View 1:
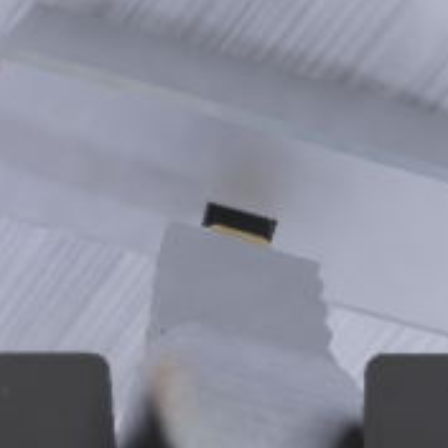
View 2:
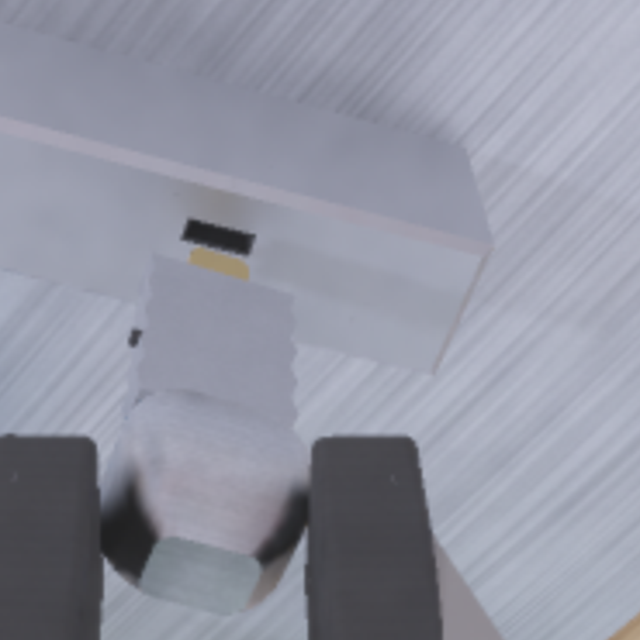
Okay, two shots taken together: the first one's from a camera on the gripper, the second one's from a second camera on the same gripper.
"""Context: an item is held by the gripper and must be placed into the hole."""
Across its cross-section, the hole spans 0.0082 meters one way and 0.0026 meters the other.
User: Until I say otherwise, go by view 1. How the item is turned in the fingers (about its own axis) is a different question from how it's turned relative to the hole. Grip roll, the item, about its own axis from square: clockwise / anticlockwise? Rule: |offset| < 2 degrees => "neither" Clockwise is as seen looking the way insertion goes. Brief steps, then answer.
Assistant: Across its tip, its midline runs from (215, 230) to (261, 243)
Square in the fingers, that would run from (214, 237) to (262, 236)
So it's rolled about 18° clockwise
So: clockwise
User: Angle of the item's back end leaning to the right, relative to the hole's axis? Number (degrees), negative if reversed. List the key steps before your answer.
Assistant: Tip at (238, 237)
30 mm back along its center line: (238, 355)
If it were straight, that would be at (227, 352)
The difference has a component of 11.3 px to the right
At about 10.32 px/mm, that's 11.3 / 10.32 = 1.1 mm
Its back end leans asin(1.1 / 30) = 2° that way, so its tip points to the left
So: 2
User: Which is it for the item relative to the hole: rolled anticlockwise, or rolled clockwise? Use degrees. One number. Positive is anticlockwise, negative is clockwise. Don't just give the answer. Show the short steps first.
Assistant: Across its tip, its midline runs from (215, 230) to (261, 243)
Matched to the hole, that would run from (214, 230) to (261, 243)
So it's rolled about 2° clockwise
So: -2
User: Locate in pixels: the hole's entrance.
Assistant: (239, 223)
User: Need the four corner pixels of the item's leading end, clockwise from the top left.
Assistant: (216, 224), (263, 238), (259, 249), (213, 235)
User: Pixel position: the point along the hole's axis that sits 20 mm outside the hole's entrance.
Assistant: (233, 290)
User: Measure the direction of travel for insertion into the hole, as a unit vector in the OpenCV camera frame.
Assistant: [0.00, -0.40, 0.92]
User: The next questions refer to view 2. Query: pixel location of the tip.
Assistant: (218, 258)
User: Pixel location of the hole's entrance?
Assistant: (218, 237)
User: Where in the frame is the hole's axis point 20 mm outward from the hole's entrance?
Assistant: (219, 327)
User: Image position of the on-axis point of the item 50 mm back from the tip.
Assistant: (203, 523)
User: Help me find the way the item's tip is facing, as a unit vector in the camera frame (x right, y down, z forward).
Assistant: [0.02, -0.45, 0.89]
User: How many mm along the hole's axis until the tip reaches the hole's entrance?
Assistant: 4.8 mm
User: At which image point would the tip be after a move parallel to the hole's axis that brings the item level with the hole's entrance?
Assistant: (218, 238)
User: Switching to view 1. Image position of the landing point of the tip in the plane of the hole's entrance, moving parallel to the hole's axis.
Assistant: (239, 222)
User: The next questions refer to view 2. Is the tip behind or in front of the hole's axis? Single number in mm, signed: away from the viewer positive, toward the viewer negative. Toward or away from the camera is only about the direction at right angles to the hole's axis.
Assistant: 0.1
